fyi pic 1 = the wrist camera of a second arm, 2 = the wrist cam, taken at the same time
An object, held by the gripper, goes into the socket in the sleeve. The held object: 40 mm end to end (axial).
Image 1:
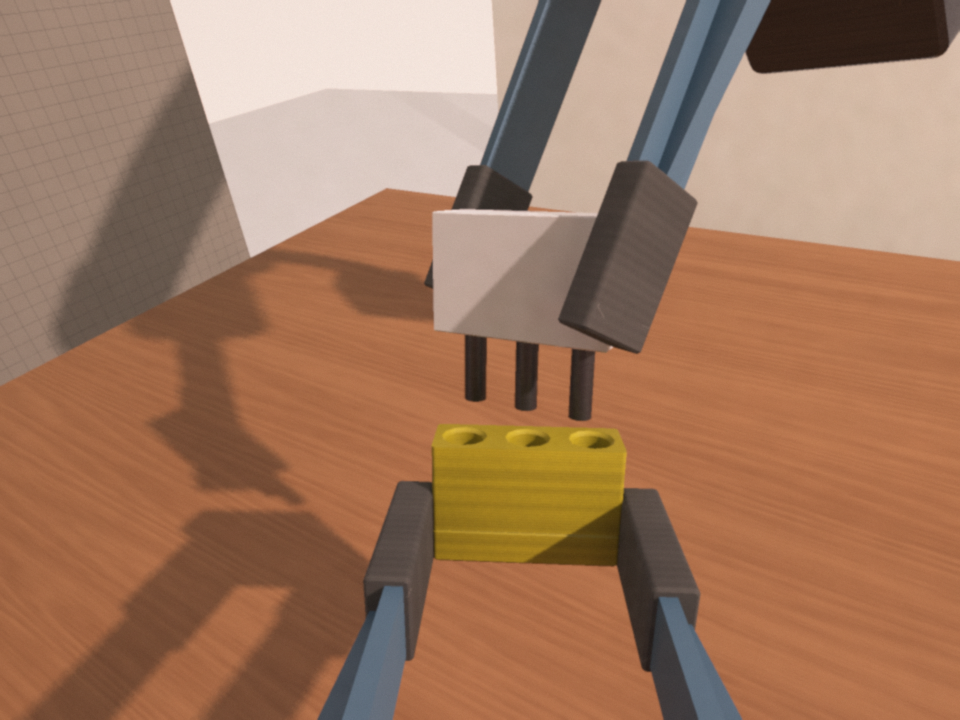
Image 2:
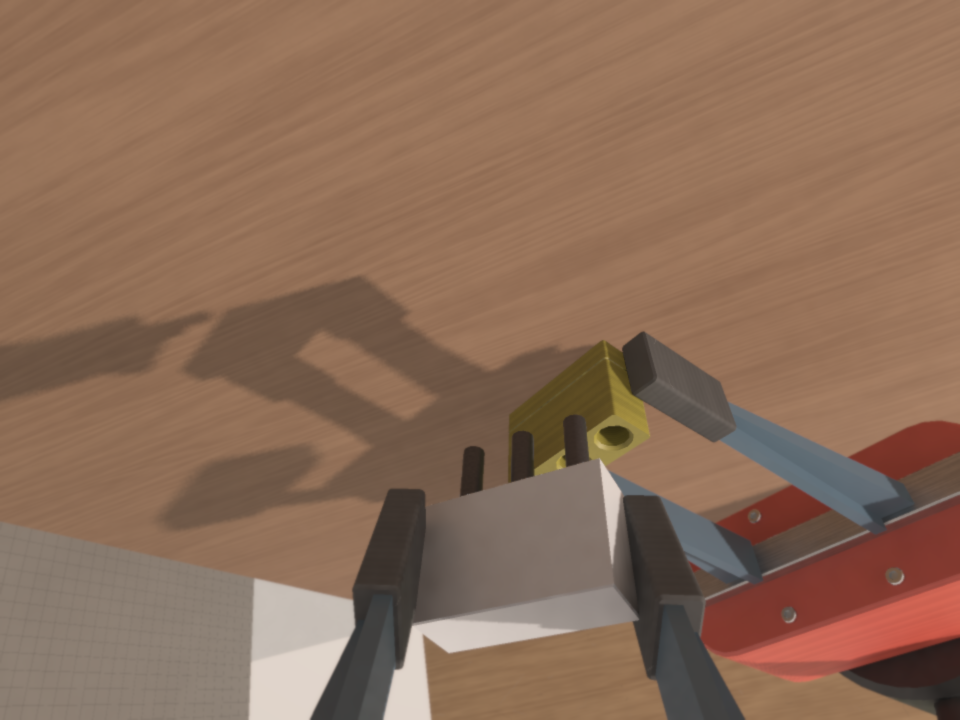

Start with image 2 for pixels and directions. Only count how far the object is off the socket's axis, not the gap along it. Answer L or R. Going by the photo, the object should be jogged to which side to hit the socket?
R
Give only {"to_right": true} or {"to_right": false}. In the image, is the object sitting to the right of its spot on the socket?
{"to_right": false}
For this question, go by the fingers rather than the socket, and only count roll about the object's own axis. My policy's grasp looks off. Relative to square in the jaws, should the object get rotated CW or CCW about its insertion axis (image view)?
CW
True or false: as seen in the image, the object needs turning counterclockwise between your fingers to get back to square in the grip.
False
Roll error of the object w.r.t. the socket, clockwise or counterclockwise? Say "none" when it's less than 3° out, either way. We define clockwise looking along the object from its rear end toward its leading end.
clockwise
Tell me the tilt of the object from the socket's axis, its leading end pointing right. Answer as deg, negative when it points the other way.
0
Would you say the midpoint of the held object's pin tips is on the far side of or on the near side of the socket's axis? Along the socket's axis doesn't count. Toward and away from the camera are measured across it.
near side
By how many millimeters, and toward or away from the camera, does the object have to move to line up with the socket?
10.4 mm away from the camera.
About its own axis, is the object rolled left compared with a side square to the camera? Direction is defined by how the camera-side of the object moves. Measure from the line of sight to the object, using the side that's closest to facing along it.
yes
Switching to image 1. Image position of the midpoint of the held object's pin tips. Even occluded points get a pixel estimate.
[525, 407]
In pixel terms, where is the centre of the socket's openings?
[527, 437]
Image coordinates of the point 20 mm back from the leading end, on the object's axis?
[528, 314]
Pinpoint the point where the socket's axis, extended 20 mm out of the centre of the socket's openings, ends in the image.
[531, 334]
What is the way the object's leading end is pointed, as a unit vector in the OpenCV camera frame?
[-0.01, 0.96, 0.28]
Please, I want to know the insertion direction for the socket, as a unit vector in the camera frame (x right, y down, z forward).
[-0.01, 0.96, 0.28]
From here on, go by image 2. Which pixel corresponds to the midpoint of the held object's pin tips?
[522, 437]
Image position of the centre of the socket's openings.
[574, 464]
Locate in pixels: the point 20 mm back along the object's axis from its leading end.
[522, 518]
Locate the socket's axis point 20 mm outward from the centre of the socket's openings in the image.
[581, 544]
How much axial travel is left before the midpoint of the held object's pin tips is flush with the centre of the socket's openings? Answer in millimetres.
0.4 mm
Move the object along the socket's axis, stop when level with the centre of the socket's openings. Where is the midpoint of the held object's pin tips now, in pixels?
[522, 436]
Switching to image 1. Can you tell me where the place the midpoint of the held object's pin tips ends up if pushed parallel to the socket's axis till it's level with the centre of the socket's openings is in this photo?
[525, 408]
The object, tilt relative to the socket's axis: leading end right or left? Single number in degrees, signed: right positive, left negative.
0
